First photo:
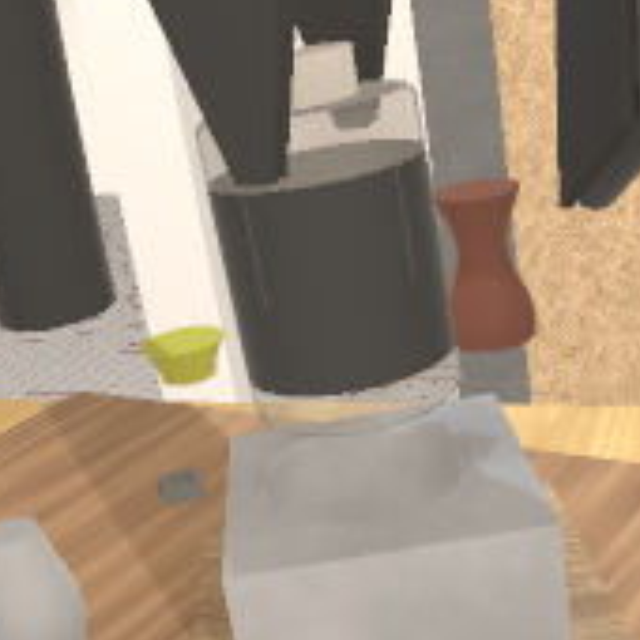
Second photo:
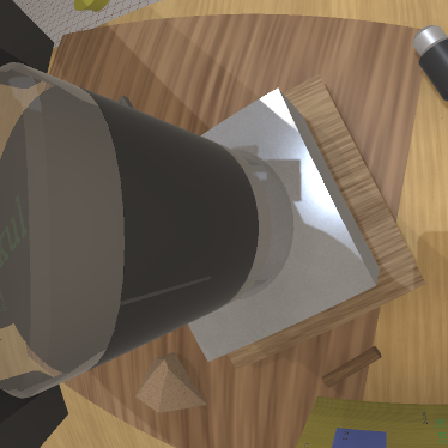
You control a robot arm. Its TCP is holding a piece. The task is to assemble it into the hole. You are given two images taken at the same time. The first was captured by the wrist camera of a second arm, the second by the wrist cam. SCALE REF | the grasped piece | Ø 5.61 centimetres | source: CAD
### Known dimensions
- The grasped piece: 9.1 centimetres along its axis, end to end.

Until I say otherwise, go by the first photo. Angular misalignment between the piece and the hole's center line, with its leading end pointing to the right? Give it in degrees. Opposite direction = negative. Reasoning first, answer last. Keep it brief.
Leading end at (358, 397)
50 mm back along its center line: (325, 217)
If it were straight, that would be at (330, 217)
The difference has a component of 5.1 px to the left
At about 3.92 px/mm, that's 5.1 / 3.92 = 1.3 mm
Its back end leans asin(1.3 / 50) = 1° that way, so its leading end points to the right
=> 1
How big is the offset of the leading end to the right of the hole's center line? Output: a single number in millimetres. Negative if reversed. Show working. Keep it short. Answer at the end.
Leading end at (358, 397), hole at (361, 469)
Gap along the axis ≈ 21.8 mm
Pushed straight in, it lands at (370, 469)
Its miss has a component of 9.2 px to the right
Scale that way ≈ 3.61 px/mm
Offset = 9.2 / 3.61 = 2.5 mm
=> 2.5
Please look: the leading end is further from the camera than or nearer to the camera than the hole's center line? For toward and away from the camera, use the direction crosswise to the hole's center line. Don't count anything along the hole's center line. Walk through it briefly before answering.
The first photo: leading end at (358, 397), hole at (361, 469)
The second photo: leading end at (199, 225), hole at (221, 224)
Let g be the gap along the axis, d the offset away from the first photo's camera, and s the offset to the right in the first photo
s ≈ 2.6 mm
In the first photo it looks 19.3 mm out along the axis: 0.9 g + 0.43 d = 19.3
In the second photo it looks -0.1 mm across the axis (down is positive): -0.92 d - 0.4 s = -0.1
Solving: g = 21.9 mm, d = -1.0 mm
=> nearer
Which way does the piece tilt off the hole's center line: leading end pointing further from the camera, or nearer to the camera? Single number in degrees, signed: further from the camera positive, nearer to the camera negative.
-1
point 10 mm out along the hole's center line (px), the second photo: (209, 225)
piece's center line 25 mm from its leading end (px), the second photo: (152, 226)
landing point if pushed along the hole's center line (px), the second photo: (227, 224)
